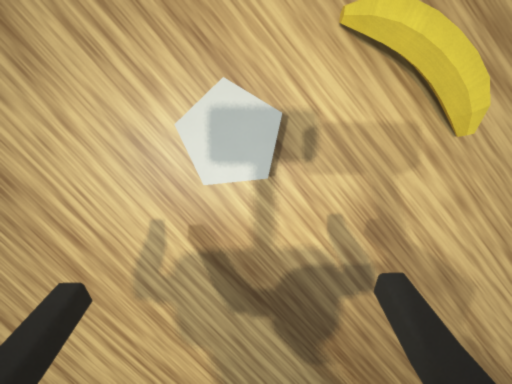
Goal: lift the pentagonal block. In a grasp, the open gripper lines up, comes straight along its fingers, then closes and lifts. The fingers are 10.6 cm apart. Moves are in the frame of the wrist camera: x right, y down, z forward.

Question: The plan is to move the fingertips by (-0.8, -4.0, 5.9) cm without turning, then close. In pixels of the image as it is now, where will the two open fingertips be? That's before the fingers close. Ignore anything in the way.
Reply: (142, 187) and (315, 182)

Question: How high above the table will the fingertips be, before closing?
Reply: 1.2 cm

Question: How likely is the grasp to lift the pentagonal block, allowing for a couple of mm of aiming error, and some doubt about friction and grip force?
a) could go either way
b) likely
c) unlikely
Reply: a
